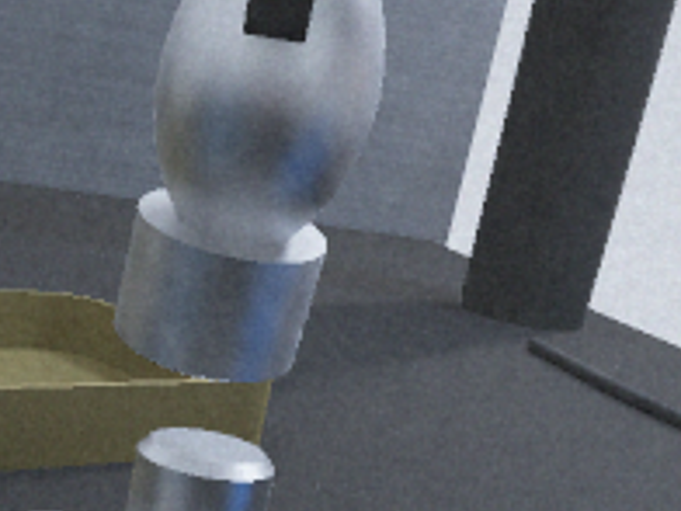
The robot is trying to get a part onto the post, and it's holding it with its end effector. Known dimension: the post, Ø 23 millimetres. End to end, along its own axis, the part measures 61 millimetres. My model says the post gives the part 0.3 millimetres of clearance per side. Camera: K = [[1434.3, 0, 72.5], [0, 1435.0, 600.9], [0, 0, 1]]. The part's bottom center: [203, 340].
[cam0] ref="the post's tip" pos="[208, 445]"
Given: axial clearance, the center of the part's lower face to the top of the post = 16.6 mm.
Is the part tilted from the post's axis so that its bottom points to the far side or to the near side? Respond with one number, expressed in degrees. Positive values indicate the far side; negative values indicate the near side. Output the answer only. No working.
11.4
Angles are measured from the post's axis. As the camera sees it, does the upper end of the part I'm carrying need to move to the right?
No
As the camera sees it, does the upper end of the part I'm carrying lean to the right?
Yes
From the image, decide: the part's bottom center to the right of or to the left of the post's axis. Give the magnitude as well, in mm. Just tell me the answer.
left, 4.0 mm
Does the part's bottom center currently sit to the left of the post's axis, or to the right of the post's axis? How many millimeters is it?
left, 4.0 mm
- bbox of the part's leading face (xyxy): [113, 301, 292, 383]
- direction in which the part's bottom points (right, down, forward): [-0.18, 0.81, 0.56]
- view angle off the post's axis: 74.9°
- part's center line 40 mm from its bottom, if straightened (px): [253, 78]
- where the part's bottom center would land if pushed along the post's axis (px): [184, 439]
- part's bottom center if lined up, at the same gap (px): [227, 346]
